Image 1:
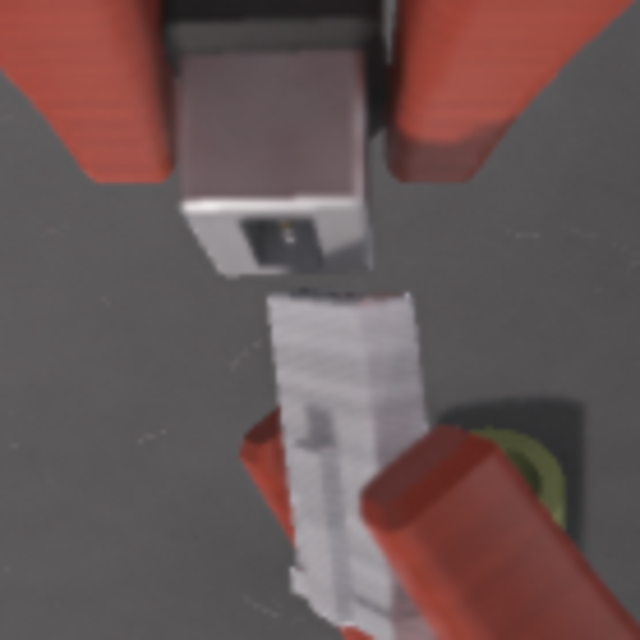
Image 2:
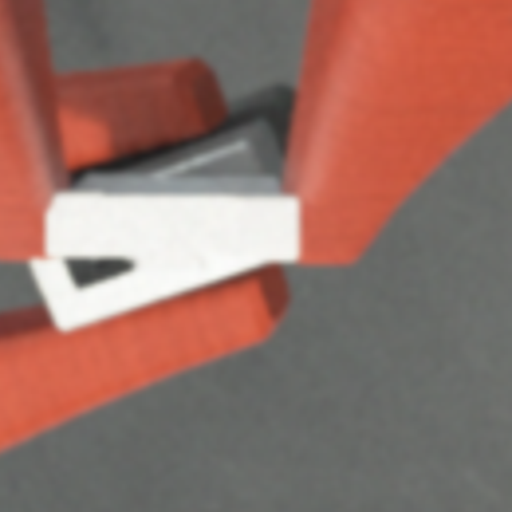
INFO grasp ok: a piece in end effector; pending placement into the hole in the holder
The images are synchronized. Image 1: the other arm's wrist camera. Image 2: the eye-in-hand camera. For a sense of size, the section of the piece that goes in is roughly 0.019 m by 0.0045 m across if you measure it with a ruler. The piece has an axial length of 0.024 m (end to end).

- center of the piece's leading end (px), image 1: [335, 294]
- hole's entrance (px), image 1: [284, 244]
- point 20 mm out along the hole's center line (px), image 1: [287, 530]
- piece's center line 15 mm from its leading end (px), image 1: [358, 495]
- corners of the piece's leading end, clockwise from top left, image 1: [265, 294], [318, 286], [414, 294], [354, 303]
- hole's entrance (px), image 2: [151, 240]
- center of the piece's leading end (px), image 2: [181, 199]
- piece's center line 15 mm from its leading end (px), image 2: [175, 216]
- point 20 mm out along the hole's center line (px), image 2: [97, 305]
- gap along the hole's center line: 3 mm
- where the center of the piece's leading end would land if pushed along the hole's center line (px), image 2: [188, 191]
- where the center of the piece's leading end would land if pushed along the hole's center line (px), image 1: [334, 256]
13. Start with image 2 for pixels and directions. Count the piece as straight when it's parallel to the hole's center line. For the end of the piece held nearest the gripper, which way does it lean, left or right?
right
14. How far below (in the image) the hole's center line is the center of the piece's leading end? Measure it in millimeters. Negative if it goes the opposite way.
-5
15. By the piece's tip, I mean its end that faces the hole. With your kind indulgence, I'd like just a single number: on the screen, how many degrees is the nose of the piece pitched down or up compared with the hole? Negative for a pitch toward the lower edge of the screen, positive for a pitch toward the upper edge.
-10°
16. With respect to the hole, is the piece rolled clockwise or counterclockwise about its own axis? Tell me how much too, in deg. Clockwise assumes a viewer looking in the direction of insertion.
clockwise, 22°
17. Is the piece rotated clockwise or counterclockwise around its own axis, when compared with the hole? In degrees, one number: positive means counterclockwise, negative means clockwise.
-22
